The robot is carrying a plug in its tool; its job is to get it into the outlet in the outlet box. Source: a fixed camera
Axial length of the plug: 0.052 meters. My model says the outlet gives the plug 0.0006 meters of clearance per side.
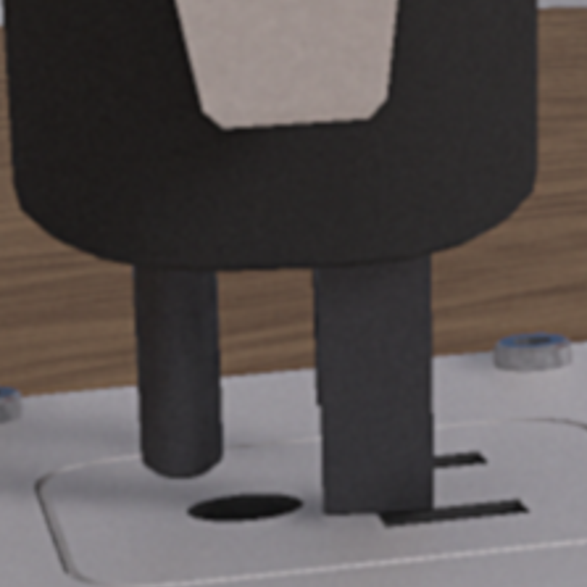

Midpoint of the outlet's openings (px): x=346, y=497
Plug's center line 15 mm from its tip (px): x=278, y=226
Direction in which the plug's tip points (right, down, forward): [-0.01, 0.91, 0.42]
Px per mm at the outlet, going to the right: 17.4
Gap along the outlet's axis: 2.3 mm
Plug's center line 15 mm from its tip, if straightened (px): x=267, y=203
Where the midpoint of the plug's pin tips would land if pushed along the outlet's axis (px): x=287, y=497
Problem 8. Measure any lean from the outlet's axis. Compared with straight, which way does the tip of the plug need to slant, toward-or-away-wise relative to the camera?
Toward the camera
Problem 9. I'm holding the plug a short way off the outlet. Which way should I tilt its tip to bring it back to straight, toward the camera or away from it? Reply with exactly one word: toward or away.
toward
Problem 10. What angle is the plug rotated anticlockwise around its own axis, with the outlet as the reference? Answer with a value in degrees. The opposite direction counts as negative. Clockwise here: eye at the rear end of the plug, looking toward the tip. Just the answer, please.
-7.2
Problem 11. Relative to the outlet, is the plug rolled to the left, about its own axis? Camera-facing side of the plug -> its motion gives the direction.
Yes
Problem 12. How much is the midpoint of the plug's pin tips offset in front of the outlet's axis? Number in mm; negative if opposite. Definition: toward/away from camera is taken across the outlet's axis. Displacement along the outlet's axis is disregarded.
-0.9
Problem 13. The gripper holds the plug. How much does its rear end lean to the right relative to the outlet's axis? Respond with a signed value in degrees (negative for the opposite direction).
2.0
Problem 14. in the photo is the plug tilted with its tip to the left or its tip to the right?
left
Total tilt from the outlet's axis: 16.3°
